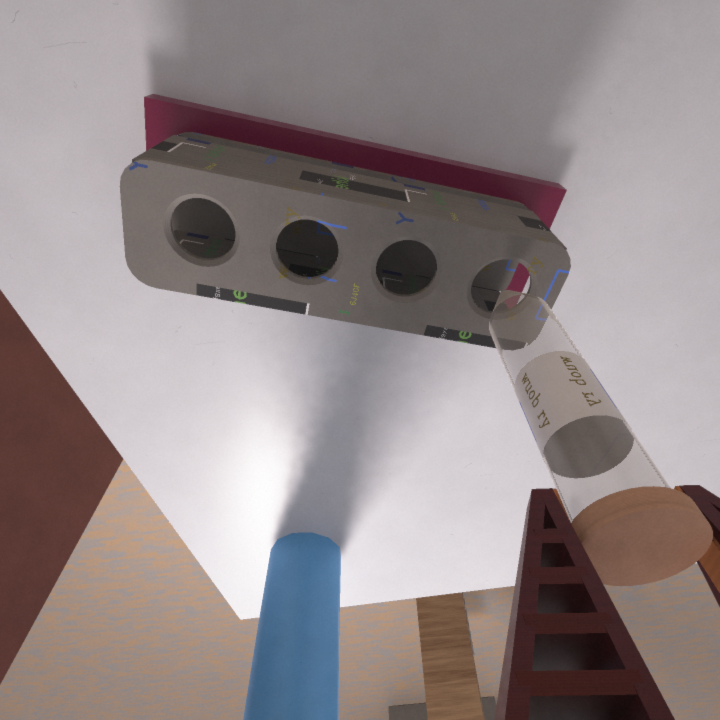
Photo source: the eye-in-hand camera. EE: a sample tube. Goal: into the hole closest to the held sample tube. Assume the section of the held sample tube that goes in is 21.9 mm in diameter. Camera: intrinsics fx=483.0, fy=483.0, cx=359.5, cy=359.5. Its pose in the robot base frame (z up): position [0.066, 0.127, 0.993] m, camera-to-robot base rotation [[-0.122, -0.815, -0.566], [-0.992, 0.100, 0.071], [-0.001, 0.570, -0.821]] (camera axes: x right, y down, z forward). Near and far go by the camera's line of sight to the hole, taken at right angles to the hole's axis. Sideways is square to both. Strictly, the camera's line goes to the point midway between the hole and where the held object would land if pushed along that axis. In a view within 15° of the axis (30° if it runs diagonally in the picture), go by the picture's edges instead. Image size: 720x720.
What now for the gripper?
It's lined up and straight, so guide it straight in.
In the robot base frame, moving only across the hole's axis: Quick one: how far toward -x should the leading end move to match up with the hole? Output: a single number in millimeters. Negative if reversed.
0.5
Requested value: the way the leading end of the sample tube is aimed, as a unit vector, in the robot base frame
[0.00, 0.00, -1.00]
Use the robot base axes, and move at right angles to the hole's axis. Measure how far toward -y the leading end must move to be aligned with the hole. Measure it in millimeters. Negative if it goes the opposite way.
0.1
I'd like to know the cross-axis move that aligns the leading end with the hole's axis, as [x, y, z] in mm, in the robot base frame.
[-0.5, -0.1, 0.0]
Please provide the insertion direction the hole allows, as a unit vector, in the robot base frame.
[0.00, 0.00, -1.00]
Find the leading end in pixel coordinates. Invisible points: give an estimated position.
(506, 296)
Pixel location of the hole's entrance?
(502, 289)
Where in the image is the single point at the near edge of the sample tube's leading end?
(503, 290)
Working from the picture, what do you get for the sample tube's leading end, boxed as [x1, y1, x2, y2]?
[498, 289, 513, 302]
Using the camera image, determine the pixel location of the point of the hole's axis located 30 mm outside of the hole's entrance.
(522, 327)
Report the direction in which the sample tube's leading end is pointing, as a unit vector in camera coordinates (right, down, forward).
[0.00, -0.57, 0.82]
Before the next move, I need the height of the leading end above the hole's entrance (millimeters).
7.0
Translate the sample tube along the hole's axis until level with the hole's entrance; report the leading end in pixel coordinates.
(501, 288)
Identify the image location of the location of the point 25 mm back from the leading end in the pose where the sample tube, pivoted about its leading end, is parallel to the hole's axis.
(523, 329)
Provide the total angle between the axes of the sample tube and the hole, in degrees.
0.0
